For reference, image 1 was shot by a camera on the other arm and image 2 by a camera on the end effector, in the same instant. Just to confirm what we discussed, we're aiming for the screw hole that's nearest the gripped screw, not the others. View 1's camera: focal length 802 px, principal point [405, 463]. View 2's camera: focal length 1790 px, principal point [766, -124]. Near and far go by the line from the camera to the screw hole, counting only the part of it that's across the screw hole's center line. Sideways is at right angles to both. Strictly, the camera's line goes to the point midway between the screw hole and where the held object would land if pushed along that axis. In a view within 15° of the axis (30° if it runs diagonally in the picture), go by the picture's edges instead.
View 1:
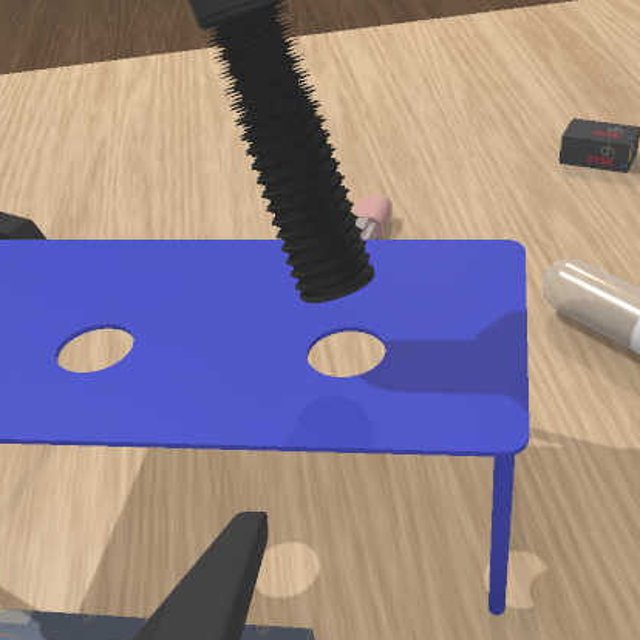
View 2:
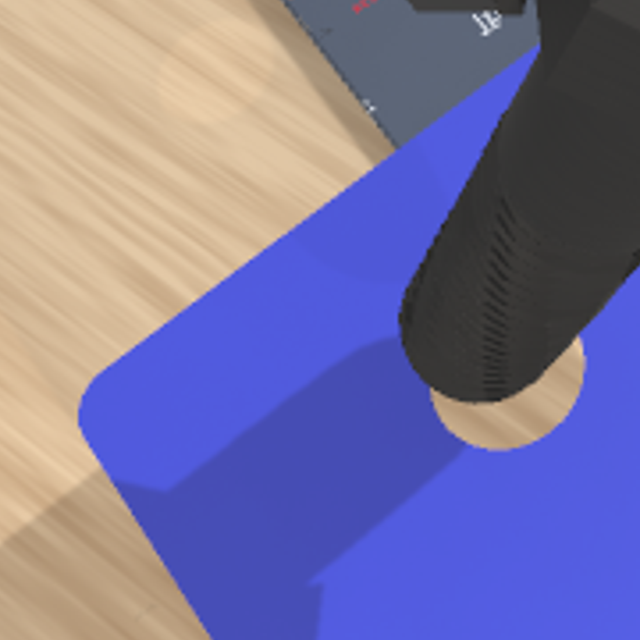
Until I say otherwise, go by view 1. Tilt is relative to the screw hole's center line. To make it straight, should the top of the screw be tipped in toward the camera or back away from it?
It should be tipped 18 degrees in toward the camera.
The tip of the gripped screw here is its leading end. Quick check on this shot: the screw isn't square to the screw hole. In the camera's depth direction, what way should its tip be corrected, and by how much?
Away from the camera, 18°
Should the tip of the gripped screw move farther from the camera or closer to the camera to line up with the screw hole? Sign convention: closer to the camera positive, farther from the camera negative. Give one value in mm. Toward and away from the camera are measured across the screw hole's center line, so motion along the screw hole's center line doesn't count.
0.0
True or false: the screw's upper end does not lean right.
true
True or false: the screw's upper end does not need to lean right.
false
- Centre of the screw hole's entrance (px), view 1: [346, 351]
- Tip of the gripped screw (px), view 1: [338, 287]
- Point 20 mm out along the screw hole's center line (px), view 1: [337, 286]
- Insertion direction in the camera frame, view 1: [0.05, 0.68, 0.73]
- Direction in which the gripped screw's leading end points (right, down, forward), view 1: [0.28, 0.83, 0.49]
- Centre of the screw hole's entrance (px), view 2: [506, 369]
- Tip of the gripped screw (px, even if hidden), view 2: [478, 325]
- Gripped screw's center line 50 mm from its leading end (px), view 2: [571, 194]
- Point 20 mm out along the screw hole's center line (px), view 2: [478, 323]
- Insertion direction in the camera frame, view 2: [0.04, 0.52, 0.86]
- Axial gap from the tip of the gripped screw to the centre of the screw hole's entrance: 19.8 mm
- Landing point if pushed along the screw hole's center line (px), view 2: [505, 370]
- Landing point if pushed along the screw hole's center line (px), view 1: [346, 350]
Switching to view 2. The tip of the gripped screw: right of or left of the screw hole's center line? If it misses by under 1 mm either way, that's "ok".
ok
